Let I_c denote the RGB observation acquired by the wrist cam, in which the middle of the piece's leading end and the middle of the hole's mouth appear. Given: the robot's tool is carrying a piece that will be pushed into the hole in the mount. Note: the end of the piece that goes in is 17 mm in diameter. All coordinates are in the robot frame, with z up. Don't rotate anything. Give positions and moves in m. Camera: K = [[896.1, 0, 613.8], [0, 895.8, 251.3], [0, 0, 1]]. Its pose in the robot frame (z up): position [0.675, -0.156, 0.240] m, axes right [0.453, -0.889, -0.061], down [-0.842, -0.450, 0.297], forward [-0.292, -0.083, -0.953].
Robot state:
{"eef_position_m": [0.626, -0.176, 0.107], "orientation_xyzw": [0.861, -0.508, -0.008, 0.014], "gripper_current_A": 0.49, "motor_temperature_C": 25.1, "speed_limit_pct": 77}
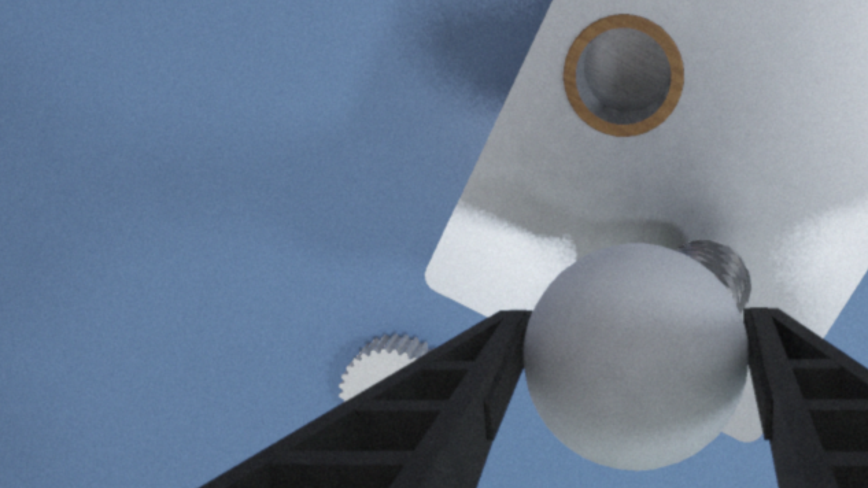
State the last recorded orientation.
[0.861, -0.508, -0.008, 0.014]
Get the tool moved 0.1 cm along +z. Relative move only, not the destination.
[0.000, 0.000, 0.001]
